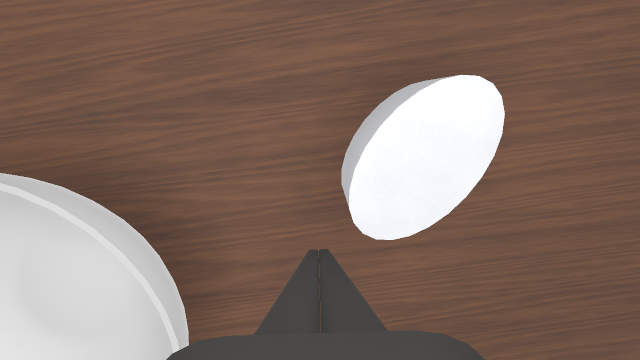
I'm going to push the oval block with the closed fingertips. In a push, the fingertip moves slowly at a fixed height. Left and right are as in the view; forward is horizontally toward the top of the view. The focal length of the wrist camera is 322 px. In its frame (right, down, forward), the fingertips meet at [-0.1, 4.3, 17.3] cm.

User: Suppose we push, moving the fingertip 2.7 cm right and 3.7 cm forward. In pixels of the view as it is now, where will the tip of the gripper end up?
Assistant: [371, 194]

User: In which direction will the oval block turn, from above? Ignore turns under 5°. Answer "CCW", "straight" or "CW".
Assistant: straight

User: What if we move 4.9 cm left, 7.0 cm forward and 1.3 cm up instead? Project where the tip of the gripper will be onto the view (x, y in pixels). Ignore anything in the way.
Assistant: [209, 131]

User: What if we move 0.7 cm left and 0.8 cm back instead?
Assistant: [305, 274]
